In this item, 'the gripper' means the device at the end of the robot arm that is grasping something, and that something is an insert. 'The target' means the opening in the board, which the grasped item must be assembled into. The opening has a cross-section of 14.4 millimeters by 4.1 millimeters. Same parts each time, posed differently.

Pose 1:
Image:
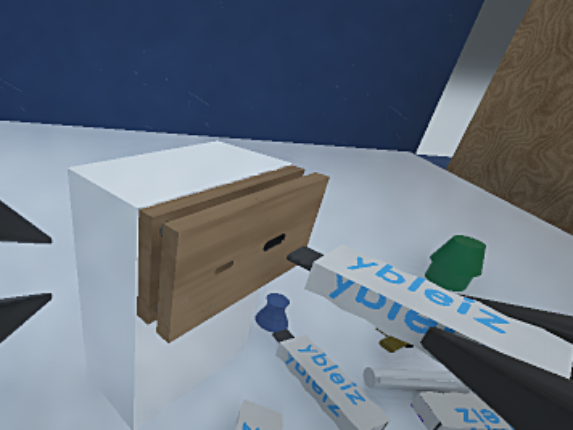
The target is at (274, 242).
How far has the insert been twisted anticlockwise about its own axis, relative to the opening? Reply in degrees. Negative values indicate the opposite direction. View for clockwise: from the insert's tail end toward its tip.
0
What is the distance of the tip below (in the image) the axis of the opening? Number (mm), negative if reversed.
0
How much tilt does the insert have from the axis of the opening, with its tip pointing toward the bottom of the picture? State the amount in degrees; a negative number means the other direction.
0
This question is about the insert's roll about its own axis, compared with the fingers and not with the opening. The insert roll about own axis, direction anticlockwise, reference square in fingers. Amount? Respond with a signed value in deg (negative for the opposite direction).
0
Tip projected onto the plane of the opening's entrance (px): (274, 242)

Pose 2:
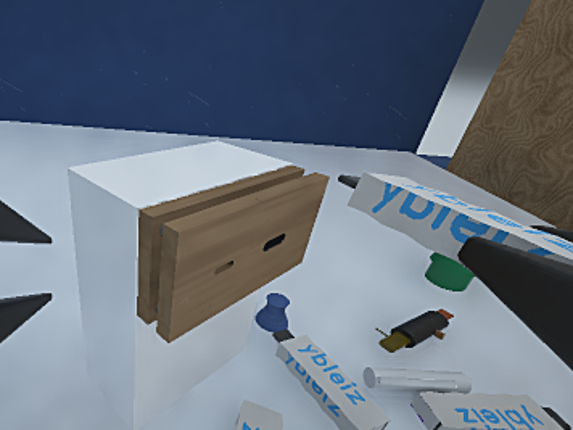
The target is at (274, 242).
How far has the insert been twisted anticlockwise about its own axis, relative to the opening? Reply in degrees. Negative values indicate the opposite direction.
-9
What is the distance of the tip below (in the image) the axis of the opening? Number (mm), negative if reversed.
-31
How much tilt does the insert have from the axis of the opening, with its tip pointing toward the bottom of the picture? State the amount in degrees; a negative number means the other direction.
-8
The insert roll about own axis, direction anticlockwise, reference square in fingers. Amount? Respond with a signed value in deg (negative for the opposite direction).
-9
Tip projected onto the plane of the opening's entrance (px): (315, 168)
